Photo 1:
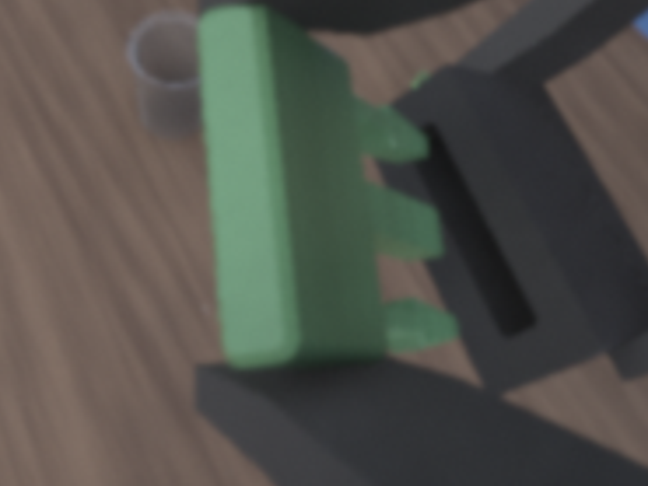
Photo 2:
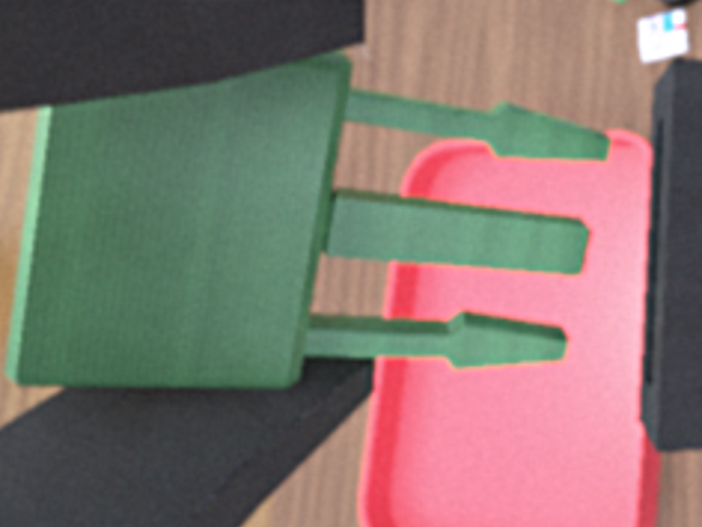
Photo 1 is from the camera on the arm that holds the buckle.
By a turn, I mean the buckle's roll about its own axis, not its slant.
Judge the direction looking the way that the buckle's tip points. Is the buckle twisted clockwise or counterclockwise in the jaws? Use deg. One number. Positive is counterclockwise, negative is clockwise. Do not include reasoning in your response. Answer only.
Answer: 12
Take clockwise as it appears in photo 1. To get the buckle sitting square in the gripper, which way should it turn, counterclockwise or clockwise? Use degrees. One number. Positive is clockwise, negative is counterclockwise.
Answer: 12
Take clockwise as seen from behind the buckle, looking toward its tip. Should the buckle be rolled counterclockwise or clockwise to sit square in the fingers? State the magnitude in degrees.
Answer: Clockwise, 12°
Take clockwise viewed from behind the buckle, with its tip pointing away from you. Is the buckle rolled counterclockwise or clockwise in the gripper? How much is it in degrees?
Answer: Counterclockwise, 12°
